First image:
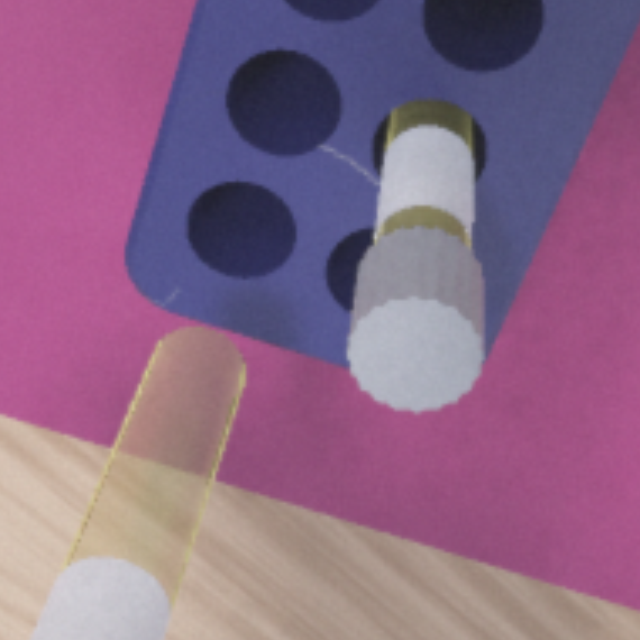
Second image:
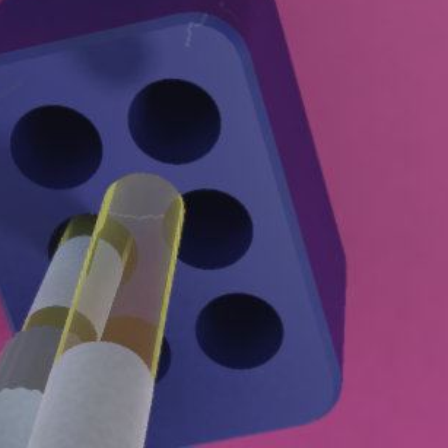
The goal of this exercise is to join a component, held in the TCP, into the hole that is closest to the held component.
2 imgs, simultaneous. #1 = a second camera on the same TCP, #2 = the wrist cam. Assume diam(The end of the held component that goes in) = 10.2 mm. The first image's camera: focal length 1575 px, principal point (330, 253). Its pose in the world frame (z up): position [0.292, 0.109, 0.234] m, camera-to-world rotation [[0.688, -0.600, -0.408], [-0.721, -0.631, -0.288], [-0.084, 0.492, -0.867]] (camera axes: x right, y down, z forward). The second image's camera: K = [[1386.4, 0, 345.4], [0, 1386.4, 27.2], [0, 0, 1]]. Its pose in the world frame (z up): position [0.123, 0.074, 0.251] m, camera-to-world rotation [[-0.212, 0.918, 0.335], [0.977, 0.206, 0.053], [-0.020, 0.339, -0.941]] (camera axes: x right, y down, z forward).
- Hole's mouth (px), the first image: (241, 230)
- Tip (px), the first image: (200, 363)
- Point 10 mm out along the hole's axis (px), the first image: (229, 271)
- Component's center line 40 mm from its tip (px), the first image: (107, 614)
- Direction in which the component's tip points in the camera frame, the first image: [0.12, -0.47, 0.87]
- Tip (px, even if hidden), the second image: (144, 206)
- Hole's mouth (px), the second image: (174, 122)
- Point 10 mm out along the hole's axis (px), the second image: (164, 151)
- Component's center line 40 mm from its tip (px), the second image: (99, 393)
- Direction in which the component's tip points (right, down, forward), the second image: [-0.03, -0.34, 0.94]
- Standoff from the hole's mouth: 28 mm
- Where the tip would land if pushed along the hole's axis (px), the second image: (174, 116)
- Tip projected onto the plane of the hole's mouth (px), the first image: (236, 235)

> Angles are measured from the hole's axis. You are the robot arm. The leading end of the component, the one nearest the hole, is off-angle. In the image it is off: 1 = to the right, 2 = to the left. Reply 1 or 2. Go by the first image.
1

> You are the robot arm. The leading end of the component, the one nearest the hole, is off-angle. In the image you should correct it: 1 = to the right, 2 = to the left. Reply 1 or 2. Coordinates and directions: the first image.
2

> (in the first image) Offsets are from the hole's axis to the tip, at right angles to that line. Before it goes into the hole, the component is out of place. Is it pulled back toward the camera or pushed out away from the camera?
Pushed out

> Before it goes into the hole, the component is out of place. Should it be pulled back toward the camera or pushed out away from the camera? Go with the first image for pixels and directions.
Pulled back
